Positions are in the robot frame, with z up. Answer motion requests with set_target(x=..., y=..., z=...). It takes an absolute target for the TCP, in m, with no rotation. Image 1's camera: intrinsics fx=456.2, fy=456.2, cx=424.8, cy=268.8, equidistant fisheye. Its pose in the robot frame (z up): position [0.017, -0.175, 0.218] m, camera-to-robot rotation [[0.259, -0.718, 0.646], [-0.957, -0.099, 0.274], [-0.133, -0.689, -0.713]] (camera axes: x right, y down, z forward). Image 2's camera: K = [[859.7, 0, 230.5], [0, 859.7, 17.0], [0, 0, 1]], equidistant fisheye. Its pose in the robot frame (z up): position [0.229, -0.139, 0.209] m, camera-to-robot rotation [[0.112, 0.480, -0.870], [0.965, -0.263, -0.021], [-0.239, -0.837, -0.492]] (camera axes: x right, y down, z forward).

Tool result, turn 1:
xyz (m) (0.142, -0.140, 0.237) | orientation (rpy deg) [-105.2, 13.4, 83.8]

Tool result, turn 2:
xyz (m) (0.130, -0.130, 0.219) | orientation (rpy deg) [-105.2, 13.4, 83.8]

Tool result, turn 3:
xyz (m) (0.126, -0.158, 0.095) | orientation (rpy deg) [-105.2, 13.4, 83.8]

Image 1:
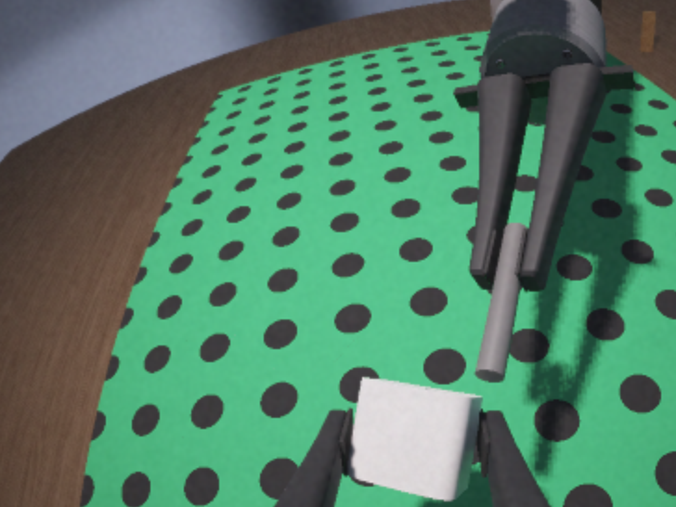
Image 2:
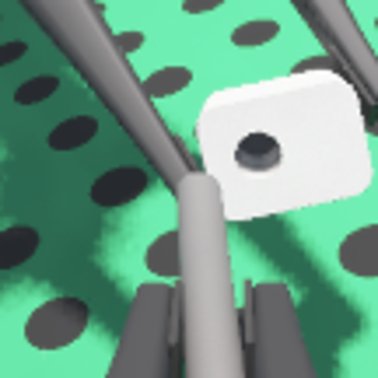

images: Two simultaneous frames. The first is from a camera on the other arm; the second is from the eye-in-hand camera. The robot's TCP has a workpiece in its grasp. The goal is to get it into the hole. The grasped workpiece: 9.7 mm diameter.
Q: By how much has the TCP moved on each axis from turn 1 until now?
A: (-0.016, -0.018, -0.142)

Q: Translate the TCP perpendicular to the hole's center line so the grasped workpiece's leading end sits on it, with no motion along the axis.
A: set_target(x=0.125, y=-0.144, z=0.098)

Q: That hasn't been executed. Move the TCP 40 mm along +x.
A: set_target(x=0.166, y=-0.158, z=0.095)
